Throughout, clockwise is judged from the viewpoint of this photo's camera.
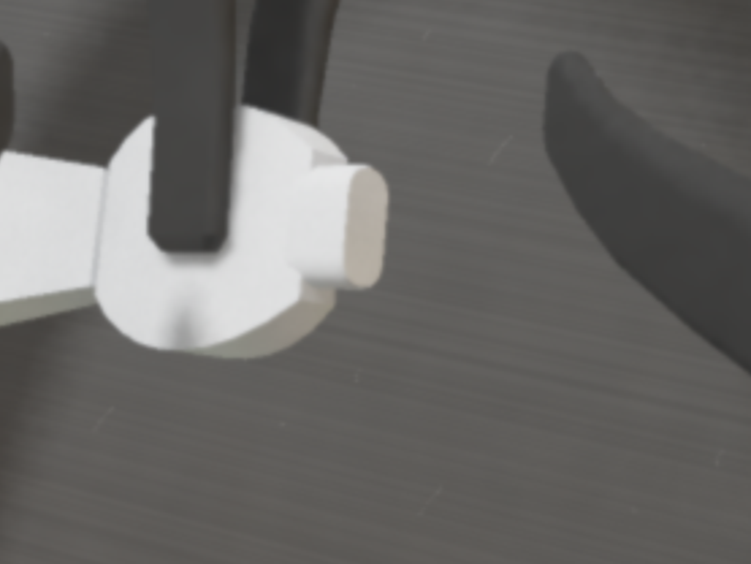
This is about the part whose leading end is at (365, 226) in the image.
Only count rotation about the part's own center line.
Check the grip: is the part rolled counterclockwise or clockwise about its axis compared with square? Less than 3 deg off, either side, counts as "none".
clockwise
